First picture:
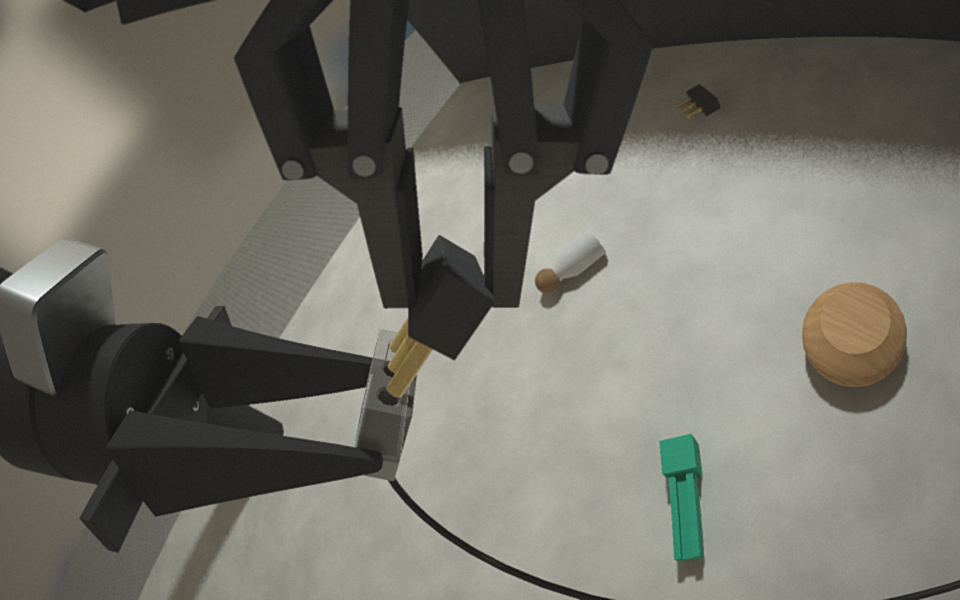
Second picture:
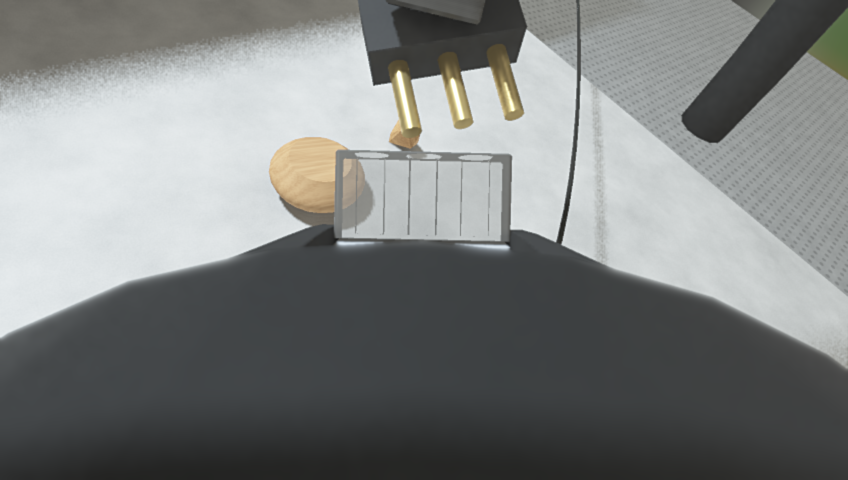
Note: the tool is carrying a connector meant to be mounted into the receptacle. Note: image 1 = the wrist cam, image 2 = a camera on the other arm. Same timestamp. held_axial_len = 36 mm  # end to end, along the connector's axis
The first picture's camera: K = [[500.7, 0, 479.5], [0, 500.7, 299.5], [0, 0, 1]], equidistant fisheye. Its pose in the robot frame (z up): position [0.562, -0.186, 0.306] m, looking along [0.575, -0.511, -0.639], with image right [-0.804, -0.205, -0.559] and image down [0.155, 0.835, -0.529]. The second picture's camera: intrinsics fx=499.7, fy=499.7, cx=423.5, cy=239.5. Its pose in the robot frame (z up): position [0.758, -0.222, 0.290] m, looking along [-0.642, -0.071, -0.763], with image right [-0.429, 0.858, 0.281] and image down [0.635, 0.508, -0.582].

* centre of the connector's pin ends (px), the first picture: (395,369)
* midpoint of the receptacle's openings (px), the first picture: (394,369)
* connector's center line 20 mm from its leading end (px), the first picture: (431,312)
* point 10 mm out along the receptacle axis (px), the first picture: (400,343)
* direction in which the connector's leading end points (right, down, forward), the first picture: [-0.55, 0.80, 0.23]
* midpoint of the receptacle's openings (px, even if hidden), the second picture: (423,156)
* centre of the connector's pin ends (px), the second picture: (463,123)
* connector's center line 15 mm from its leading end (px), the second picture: (449,69)
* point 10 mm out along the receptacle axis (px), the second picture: (424,112)
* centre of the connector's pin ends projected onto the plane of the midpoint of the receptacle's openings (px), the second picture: (462,157)
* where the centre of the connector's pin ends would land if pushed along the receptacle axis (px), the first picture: (390,388)
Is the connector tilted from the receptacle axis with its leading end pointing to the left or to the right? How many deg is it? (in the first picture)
17.2 degrees left
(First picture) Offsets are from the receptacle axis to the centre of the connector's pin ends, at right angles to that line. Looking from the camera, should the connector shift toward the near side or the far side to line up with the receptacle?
Far side
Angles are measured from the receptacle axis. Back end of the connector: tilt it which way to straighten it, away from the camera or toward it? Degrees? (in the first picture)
Toward the camera, 13.4°
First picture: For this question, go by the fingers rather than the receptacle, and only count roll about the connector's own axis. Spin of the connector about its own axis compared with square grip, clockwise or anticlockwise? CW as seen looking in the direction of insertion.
anticlockwise
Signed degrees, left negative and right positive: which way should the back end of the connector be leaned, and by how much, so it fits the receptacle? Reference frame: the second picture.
+13.0°
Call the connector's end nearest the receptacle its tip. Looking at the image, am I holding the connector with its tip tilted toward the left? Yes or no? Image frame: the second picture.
No
